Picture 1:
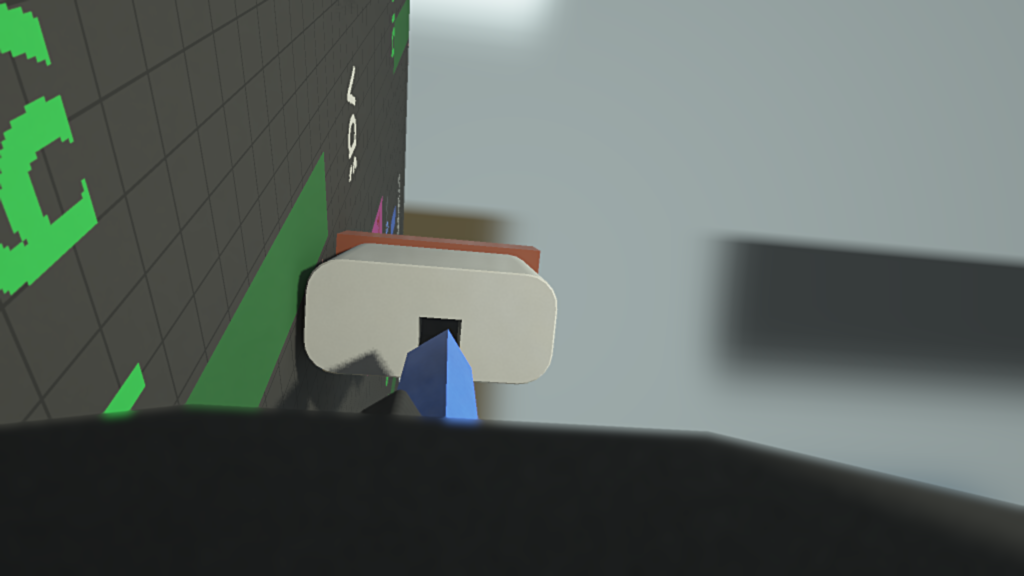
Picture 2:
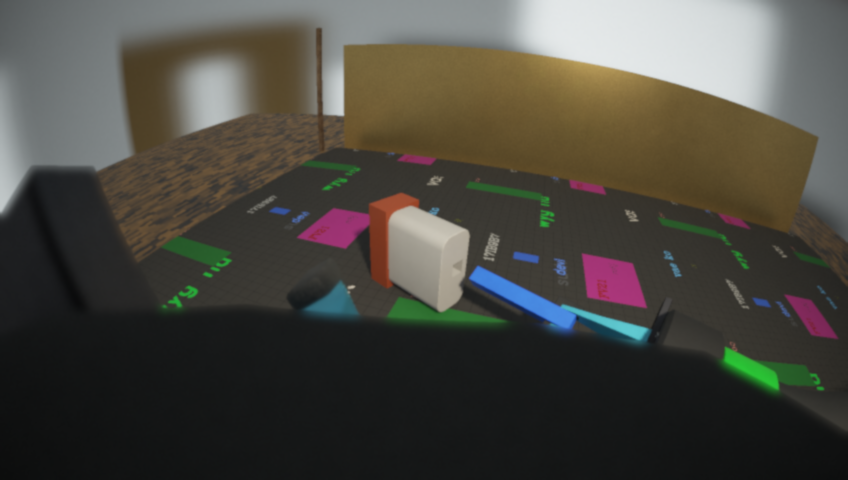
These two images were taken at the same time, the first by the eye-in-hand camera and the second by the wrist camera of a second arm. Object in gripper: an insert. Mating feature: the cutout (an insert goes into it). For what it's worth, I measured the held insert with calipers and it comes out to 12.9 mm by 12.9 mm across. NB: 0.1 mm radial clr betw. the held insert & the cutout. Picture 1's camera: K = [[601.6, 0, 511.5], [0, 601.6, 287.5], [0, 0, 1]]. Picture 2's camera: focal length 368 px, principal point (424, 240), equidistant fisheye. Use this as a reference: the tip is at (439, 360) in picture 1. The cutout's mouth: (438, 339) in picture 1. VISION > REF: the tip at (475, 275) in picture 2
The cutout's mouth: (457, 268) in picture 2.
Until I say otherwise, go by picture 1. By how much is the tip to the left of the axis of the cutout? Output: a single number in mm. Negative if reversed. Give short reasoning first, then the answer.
Tip at (439, 360), cutout at (438, 339)
Gap along the axis ≈ 18.1 mm
Pushed straight in, it lands at (440, 344)
Its miss has a component of 1.8 px to the right
Scale that way ≈ 3.27 px/mm
Offset = 1.8 / 3.27 = 0.6 mm
Final answer: -0.6

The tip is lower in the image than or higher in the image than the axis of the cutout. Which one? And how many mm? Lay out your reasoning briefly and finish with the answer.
Tip at (439, 360), cutout at (438, 339)
Gap along the axis ≈ 18.1 mm
Pushed straight in, it lands at (440, 344)
Its miss has a component of 5.6 px toward the bottom of the picture
Scale that way ≈ 3.17 px/mm
Offset = 5.6 / 3.17 = 1.8 mm
Final answer: 1.8 mm lower

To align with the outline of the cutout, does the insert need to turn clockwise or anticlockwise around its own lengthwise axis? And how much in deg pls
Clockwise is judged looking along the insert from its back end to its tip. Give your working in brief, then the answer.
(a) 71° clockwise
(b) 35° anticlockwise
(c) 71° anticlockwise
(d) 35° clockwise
Across its tip, its midline runs from (419, 372) to (459, 348)
Matched to the cutout, that would run from (416, 359) to (462, 361)
So it's rolled about 35° anticlockwise
Final answer: d

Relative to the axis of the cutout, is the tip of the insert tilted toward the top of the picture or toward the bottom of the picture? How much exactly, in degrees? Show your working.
Tip at (439, 360)
30 mm back along its center line: (437, 395)
If it were straight, that would be at (437, 395)
The difference has a component of 0.0 px toward the bottom of the picture
At about 4.2 px/mm, that's 0.0 / 4.2 = 0.0 mm
Its back end leans asin(0.0 / 30) = 0° that way
Final answer: 0°

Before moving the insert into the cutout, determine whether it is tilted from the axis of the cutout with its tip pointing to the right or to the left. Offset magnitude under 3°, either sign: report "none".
none
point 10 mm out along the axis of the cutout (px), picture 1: (438, 347)
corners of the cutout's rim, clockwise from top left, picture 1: (418, 316), (461, 319), (458, 361), (415, 358)
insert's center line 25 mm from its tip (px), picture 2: (500, 288)
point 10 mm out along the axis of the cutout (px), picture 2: (466, 273)
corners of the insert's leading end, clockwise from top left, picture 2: (477, 265), (481, 273), (473, 285), (469, 278)
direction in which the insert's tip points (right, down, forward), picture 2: [-0.72, -0.36, 0.59]
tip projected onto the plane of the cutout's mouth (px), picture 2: (458, 267)
